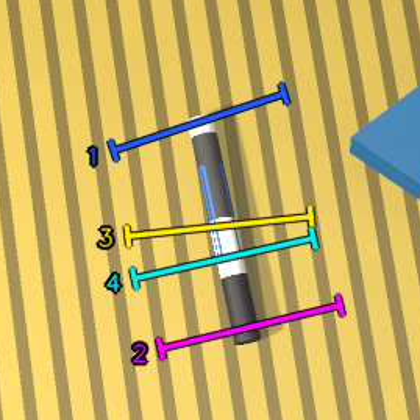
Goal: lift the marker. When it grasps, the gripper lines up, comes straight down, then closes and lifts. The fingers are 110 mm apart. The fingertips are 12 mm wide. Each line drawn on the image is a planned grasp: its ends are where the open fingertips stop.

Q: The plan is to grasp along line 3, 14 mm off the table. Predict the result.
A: It slips out of the fingers as they lift.
